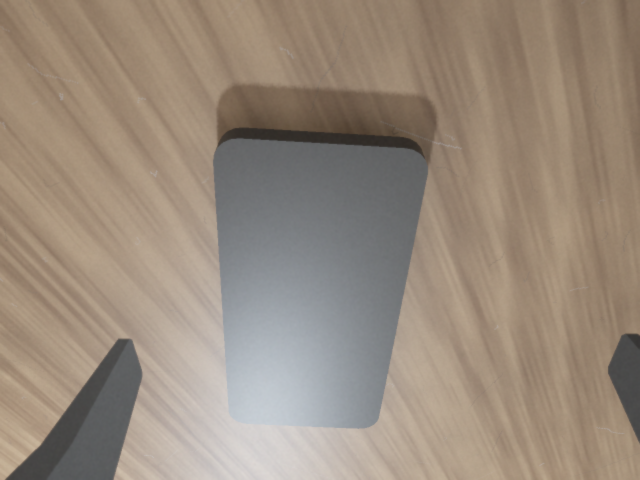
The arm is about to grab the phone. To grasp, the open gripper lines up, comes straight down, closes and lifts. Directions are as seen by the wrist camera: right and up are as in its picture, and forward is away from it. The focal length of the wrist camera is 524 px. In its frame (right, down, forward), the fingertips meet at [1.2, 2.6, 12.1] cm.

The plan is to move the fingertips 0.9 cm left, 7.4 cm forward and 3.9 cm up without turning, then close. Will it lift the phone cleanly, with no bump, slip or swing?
No
